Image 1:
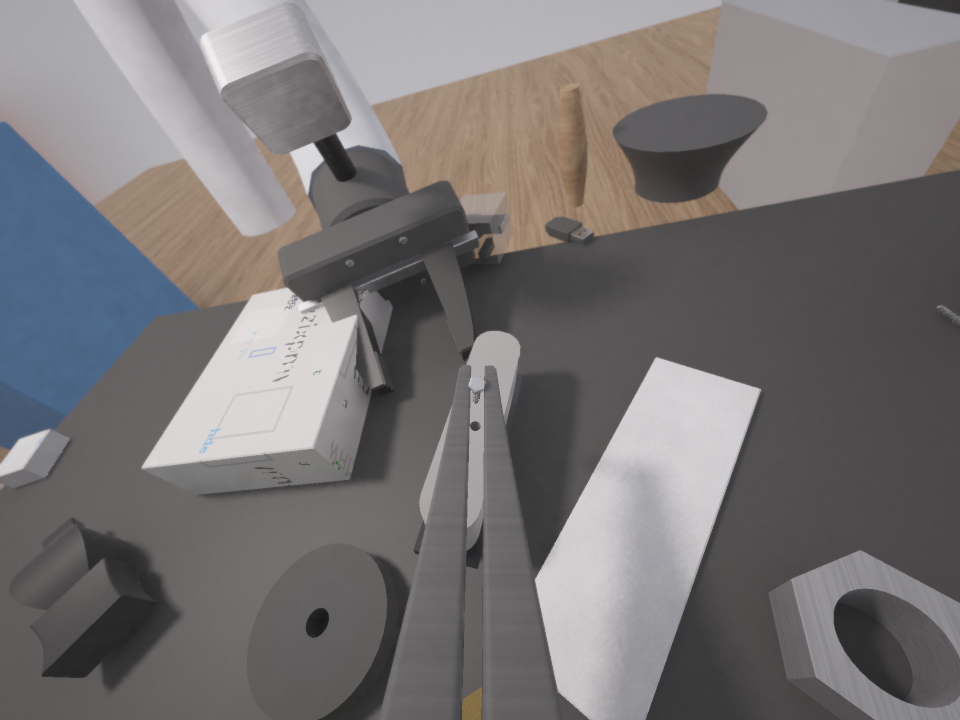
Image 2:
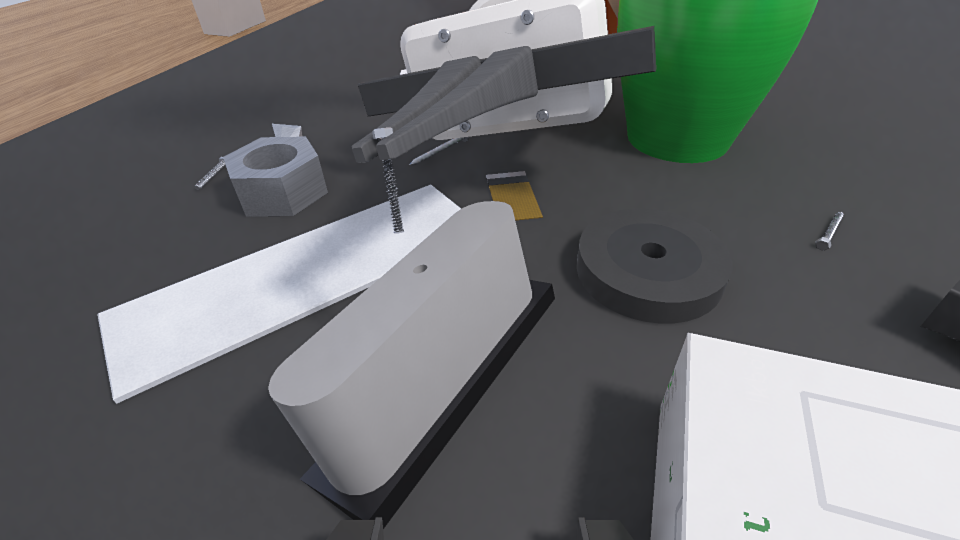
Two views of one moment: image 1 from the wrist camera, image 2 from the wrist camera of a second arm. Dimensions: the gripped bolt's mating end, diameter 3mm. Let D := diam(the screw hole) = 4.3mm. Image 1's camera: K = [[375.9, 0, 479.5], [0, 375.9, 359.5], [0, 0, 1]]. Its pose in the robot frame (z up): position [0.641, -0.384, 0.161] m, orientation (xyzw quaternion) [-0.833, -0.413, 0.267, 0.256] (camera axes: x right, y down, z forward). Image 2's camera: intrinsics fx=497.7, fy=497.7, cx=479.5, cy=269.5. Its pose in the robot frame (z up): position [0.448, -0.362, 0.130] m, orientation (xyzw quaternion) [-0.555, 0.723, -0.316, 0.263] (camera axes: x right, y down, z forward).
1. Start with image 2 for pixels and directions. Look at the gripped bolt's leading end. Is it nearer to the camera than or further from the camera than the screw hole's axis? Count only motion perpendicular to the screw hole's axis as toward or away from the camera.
Nearer
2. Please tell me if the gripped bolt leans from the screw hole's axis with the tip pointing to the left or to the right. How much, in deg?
Left, 11°
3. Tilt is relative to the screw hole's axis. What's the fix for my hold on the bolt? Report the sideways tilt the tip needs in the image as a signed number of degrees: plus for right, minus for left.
11°
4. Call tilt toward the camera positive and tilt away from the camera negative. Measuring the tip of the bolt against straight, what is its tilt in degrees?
+18°
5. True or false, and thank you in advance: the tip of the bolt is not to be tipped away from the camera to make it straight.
False
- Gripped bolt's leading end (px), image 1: (475, 400)
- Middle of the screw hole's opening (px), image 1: (475, 426)
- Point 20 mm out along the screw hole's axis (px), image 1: (475, 399)
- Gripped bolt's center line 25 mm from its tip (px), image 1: (477, 384)
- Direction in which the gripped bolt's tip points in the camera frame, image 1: [-0.03, 0.29, 0.96]
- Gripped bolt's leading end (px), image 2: (399, 232)
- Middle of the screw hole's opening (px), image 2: (420, 269)
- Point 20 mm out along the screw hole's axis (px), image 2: (397, 208)
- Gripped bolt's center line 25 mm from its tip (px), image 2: (383, 136)
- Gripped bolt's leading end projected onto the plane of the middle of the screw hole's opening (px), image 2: (415, 275)
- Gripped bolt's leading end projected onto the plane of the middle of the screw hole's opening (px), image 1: (475, 418)
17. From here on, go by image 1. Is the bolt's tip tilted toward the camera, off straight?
No.
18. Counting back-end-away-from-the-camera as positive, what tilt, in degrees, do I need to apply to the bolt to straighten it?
21 degrees
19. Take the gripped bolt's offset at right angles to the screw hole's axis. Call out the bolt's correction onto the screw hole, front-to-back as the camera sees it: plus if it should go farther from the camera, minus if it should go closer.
-3 mm
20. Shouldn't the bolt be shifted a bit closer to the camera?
Yes
